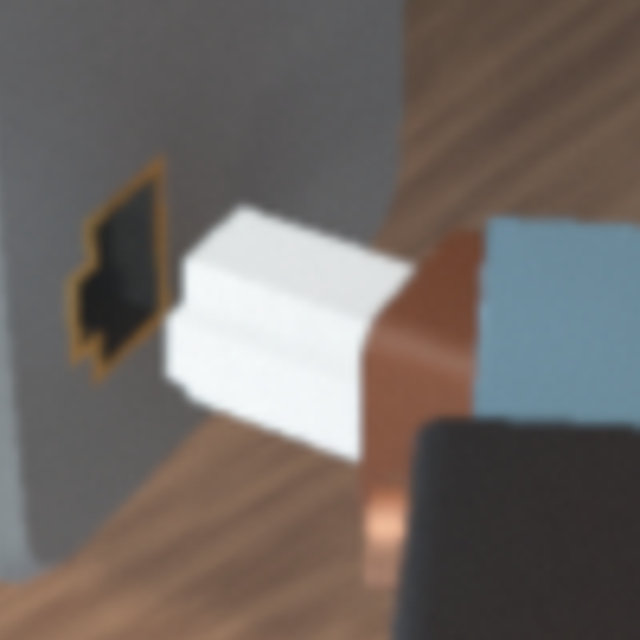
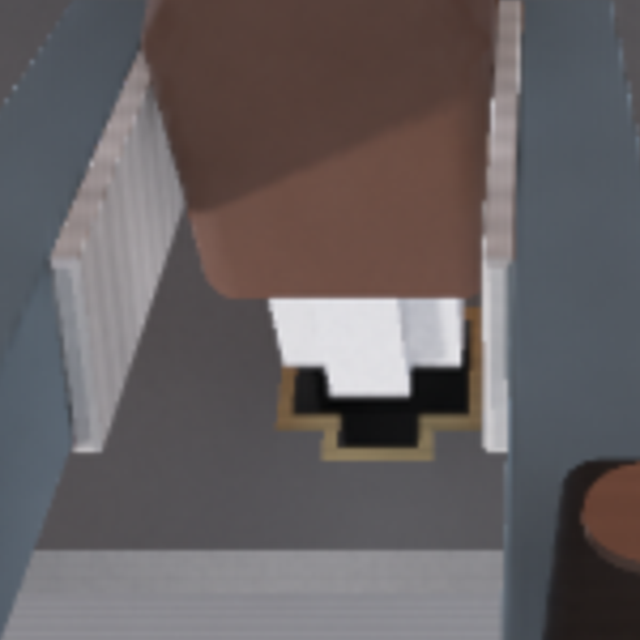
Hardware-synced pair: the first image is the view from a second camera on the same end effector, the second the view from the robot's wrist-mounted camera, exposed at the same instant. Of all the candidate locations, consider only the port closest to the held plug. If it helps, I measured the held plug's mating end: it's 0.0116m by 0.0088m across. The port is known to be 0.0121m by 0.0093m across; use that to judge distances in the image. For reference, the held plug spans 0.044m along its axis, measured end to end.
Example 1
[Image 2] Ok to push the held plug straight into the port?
Yes. It's lined up and straight, so guide it straight in.
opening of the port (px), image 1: [127, 270]
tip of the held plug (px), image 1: [213, 301]
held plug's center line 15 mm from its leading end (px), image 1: [407, 371]
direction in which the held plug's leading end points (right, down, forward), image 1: [-0.91, -0.27, 0.31]
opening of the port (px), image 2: [383, 367]
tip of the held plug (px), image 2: [376, 319]
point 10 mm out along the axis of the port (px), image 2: [372, 296]
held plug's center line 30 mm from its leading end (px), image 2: [337, 52]
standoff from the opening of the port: 6.9 mm
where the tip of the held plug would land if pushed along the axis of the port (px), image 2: [383, 367]
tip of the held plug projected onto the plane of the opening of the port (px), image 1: [127, 270]
